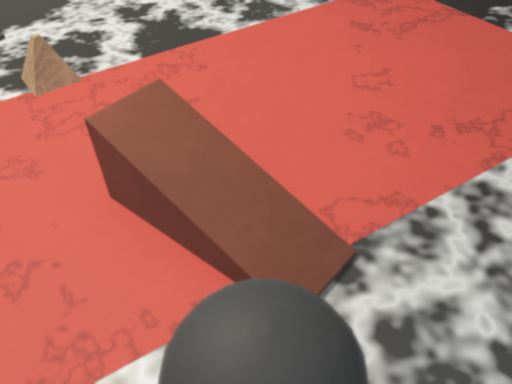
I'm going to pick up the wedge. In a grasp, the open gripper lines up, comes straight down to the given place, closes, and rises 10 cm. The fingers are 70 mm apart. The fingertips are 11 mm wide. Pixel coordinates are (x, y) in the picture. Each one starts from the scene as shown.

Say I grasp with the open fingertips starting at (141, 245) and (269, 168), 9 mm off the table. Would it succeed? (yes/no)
yes

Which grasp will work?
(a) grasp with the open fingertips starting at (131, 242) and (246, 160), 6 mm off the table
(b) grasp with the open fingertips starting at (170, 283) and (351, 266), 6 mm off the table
(a)

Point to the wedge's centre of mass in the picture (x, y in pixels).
(193, 183)

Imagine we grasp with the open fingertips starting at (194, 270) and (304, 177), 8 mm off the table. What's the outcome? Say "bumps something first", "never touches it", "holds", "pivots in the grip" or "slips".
holds

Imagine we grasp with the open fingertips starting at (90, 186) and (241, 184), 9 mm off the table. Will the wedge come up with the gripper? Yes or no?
No

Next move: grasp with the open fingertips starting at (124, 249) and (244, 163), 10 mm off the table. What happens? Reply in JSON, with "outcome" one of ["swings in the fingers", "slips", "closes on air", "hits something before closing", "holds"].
{"outcome": "holds"}

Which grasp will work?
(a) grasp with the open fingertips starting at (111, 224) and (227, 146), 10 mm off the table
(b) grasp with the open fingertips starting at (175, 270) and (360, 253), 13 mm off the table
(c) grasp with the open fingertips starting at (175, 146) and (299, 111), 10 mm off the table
(a)

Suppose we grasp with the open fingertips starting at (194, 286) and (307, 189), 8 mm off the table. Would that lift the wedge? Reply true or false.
true
